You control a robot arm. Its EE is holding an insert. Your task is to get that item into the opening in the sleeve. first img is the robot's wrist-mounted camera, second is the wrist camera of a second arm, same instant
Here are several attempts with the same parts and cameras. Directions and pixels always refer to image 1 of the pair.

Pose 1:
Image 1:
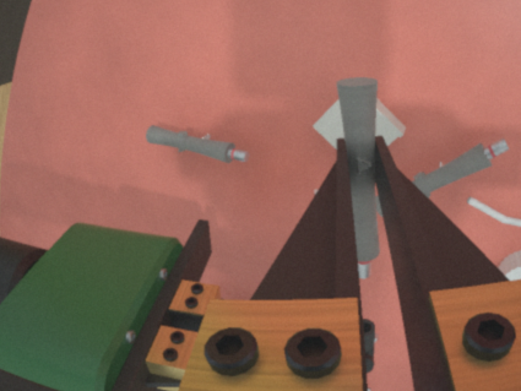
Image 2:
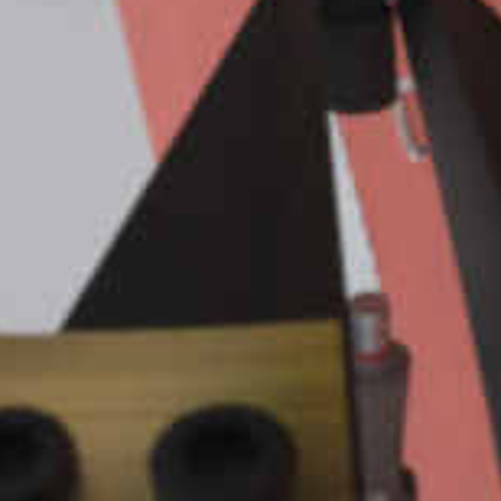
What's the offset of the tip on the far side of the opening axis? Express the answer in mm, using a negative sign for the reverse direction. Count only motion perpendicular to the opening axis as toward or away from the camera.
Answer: 0
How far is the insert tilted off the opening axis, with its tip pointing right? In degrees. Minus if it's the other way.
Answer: 0

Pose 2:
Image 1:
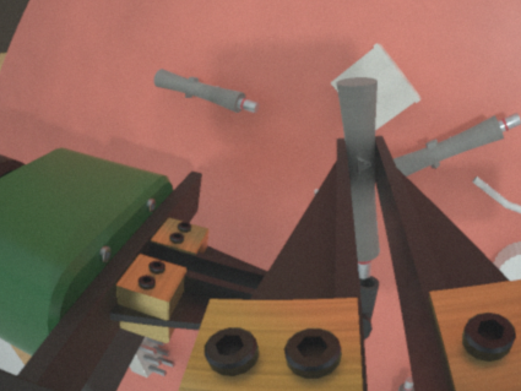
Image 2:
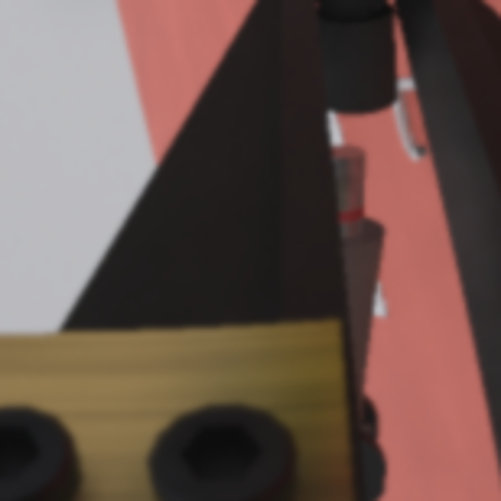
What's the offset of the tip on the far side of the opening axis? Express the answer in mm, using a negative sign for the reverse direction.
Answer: -3
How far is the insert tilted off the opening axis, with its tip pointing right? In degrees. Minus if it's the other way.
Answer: 8

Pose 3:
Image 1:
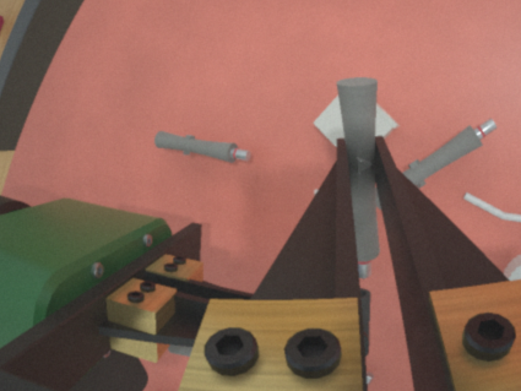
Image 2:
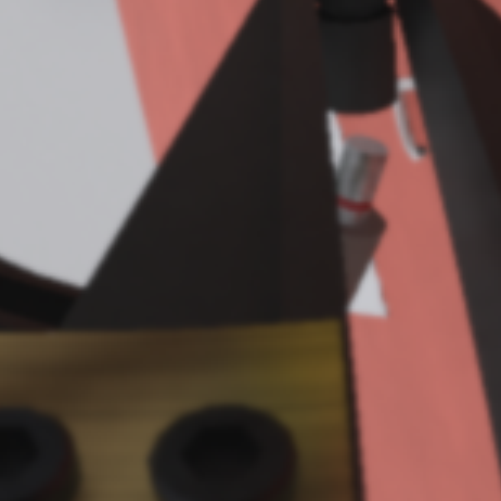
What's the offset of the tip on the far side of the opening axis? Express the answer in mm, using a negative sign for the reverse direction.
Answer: 1
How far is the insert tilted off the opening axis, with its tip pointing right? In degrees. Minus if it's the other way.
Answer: 1

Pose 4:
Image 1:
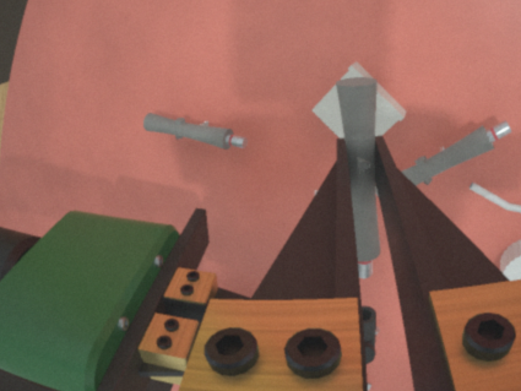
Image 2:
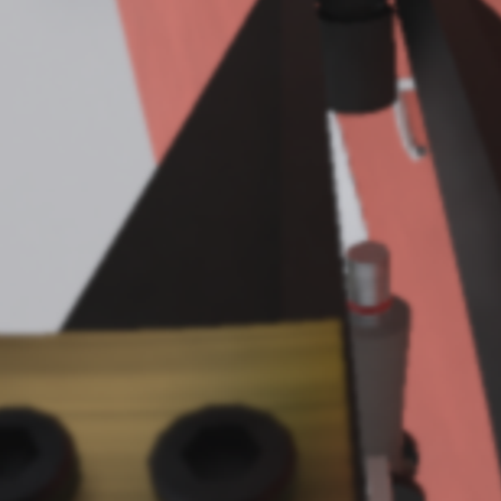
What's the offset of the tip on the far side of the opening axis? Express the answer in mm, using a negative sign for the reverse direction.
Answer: 0
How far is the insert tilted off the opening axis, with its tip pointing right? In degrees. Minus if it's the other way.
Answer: 0

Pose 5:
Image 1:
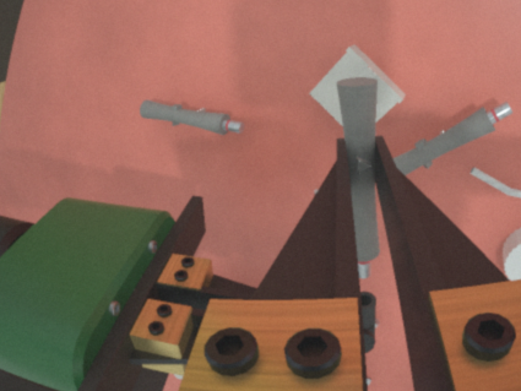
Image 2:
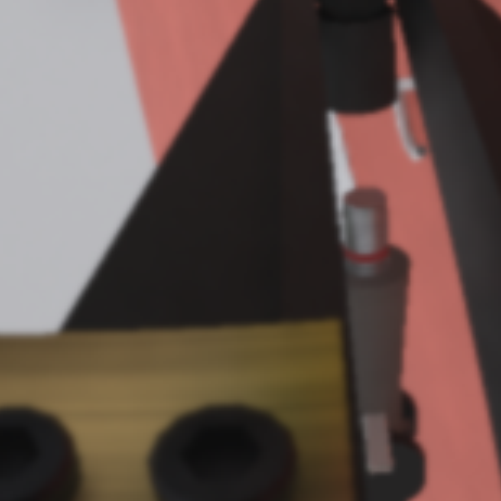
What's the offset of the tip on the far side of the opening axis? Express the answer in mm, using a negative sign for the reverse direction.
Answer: 0
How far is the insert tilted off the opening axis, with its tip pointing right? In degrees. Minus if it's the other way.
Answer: 0

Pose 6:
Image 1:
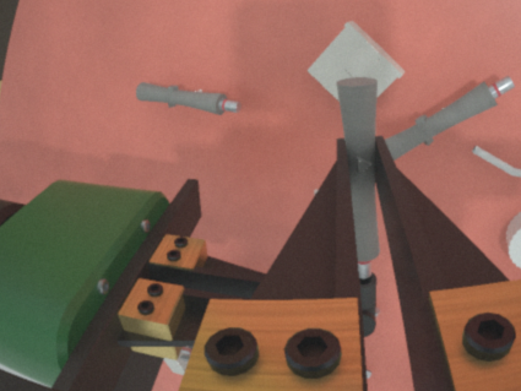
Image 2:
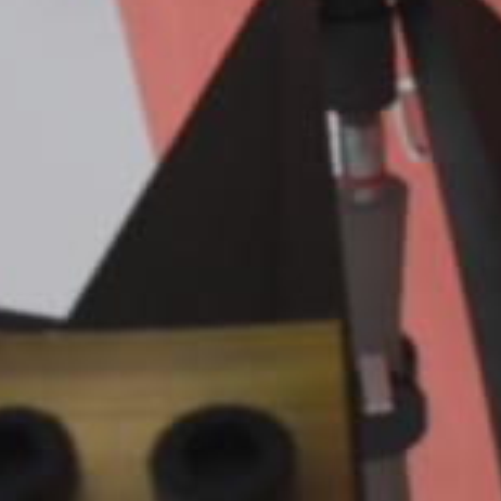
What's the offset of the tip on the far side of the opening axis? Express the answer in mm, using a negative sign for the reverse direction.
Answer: 0
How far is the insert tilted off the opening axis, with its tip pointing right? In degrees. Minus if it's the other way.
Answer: 0
